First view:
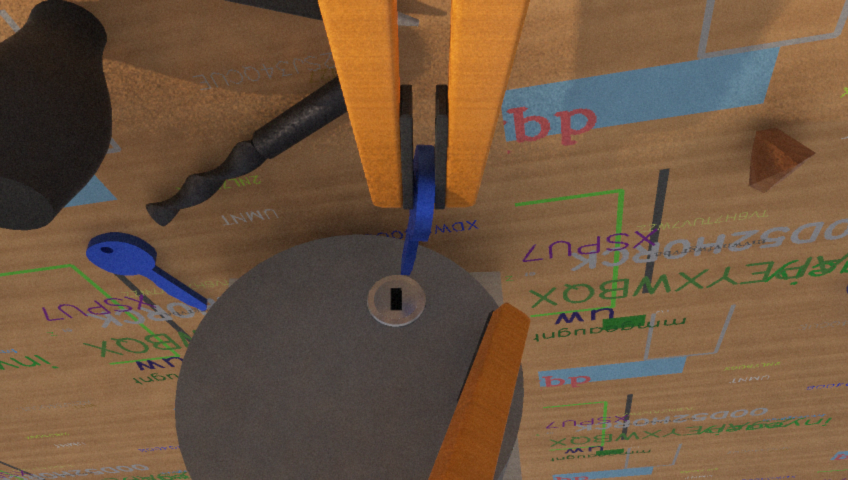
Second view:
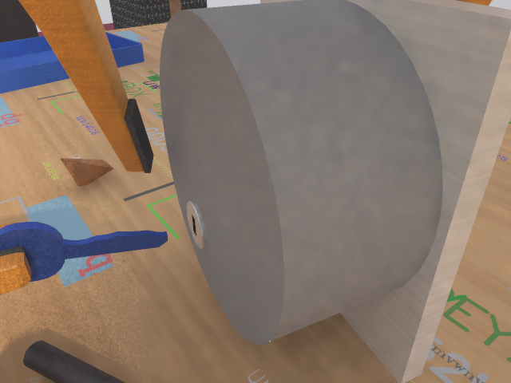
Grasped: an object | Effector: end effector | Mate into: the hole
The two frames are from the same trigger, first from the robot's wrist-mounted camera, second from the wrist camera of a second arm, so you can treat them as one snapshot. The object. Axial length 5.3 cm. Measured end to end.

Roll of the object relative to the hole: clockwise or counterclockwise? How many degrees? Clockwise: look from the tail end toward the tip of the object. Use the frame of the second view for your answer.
clockwise, 2°

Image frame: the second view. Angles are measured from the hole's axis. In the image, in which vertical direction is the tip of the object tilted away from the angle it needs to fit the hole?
Down

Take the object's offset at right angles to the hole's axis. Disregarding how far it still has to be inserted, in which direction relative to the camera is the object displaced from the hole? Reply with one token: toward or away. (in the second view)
away

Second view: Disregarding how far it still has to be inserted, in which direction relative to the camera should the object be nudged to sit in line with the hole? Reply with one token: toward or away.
toward

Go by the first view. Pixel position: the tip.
(405, 271)

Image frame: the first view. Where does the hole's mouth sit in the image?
(396, 299)

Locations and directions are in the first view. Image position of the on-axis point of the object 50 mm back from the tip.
(425, 175)

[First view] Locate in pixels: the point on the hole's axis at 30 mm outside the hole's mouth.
(392, 241)

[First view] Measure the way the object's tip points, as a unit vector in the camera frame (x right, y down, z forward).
[-0.11, 0.45, 0.88]

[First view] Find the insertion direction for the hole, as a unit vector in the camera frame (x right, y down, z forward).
[0.00, 0.55, 0.83]

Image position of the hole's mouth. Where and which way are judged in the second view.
(194, 225)

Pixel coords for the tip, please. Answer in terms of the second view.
(167, 236)

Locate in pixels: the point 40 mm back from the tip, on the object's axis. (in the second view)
(37, 251)

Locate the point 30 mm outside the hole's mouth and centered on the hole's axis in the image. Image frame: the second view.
(103, 250)

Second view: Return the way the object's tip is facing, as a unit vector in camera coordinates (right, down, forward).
[0.94, -0.08, 0.34]

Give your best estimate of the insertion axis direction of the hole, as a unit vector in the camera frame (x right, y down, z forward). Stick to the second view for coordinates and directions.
[0.90, -0.24, 0.36]

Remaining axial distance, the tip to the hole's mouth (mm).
9.1 mm

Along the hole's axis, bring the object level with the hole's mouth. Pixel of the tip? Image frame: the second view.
(192, 228)

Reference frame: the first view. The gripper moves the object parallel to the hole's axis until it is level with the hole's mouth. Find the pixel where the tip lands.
(406, 288)
